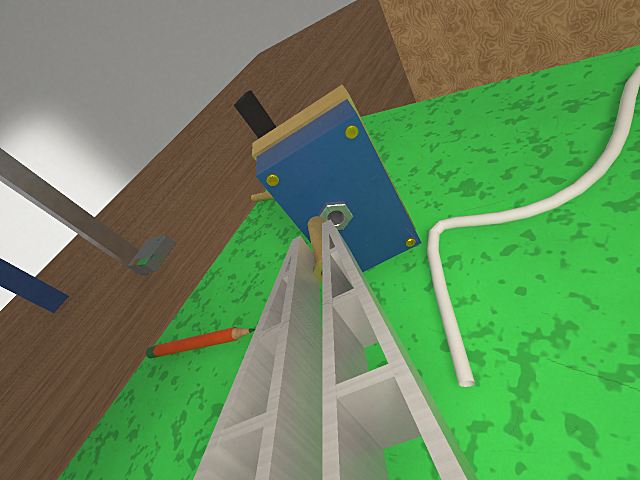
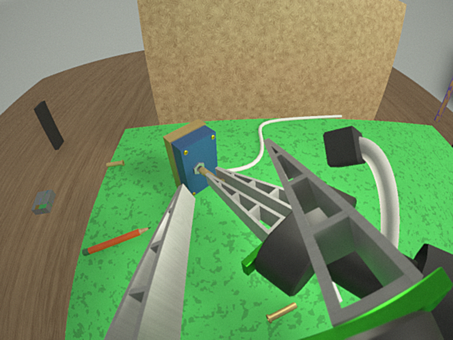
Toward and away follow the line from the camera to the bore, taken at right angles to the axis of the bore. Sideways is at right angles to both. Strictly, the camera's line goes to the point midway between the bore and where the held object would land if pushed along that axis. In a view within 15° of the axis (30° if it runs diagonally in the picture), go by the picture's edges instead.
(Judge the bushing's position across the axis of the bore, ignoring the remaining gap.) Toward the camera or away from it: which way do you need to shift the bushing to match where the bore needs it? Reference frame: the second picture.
Away
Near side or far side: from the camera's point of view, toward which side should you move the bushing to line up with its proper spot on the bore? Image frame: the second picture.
Far side
